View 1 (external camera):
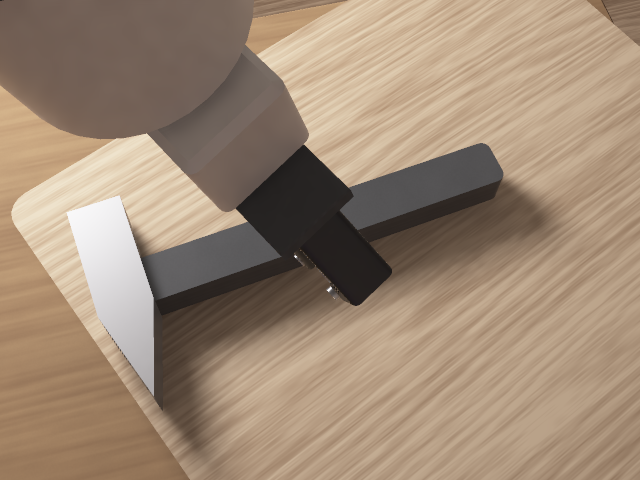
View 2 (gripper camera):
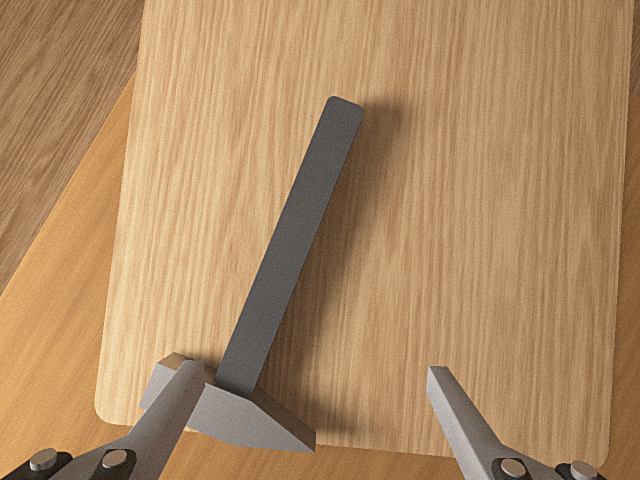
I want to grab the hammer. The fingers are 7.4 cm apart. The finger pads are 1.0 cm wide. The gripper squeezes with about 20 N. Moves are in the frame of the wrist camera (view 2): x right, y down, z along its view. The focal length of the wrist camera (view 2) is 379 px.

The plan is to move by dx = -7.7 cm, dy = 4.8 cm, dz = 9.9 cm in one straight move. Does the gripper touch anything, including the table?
Yes.

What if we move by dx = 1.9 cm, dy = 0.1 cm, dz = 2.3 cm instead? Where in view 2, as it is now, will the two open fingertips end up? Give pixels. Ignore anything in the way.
(271, 354) and (458, 359)

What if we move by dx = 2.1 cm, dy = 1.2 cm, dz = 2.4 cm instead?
(277, 382) and (463, 386)

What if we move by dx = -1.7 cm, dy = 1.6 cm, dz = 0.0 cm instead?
(152, 421) and (375, 426)

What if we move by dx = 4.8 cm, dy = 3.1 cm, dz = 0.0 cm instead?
(349, 467) and (570, 472)

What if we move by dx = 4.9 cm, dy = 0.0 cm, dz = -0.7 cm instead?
(353, 382) and (588, 387)

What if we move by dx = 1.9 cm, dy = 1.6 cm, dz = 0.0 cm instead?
(263, 423) and (485, 428)

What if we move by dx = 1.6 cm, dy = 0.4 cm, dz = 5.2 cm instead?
(272, 342) and (429, 346)
